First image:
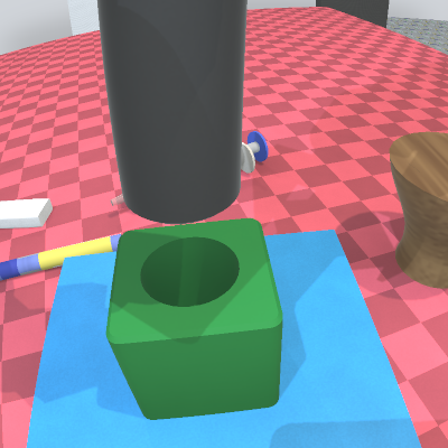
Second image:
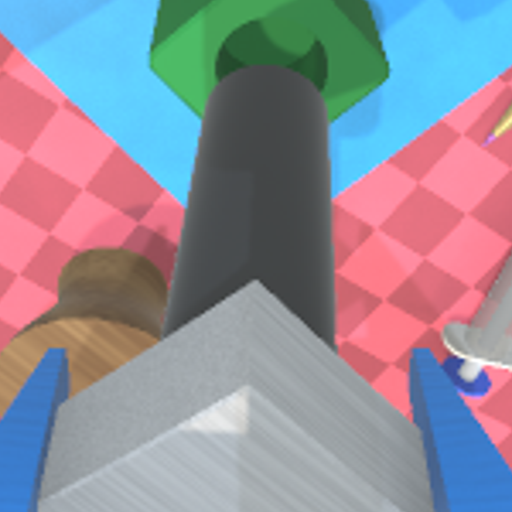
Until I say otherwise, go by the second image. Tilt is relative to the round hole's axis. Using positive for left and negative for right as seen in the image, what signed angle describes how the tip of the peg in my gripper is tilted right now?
-3.4°
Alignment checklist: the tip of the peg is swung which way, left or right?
right
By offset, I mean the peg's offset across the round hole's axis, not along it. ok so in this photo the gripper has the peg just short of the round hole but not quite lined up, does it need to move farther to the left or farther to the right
farther to the right
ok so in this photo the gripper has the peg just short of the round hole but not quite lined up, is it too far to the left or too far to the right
too far to the left
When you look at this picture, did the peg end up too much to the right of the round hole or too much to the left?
left
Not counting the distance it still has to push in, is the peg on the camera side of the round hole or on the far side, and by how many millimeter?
On the camera side, 0.7 mm.
